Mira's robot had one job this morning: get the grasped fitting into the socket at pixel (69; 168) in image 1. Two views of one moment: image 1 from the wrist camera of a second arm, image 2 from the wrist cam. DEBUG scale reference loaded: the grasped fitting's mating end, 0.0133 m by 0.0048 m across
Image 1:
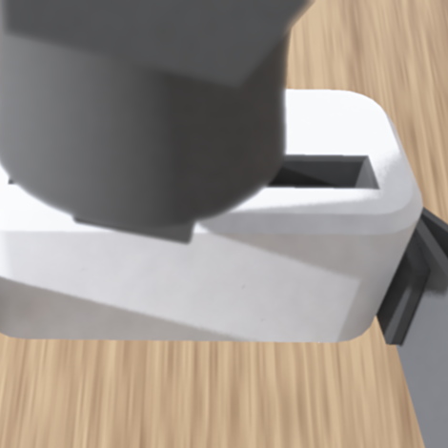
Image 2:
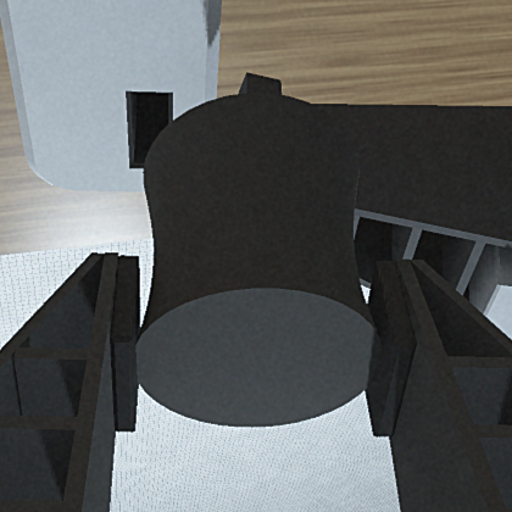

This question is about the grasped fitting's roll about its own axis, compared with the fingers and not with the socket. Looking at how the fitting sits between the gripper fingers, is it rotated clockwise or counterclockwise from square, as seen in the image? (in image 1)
Clockwise
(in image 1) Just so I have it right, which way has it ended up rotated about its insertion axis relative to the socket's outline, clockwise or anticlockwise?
Clockwise
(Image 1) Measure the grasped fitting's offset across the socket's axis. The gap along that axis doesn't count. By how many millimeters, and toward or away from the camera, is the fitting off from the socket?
14.2 mm toward the camera.
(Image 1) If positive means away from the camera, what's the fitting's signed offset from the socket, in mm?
-14.2 mm
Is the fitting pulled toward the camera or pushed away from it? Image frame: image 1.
pulled
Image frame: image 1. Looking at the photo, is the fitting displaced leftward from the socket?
No
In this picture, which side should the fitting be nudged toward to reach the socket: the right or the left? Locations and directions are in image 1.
It should be nudged toward the left.
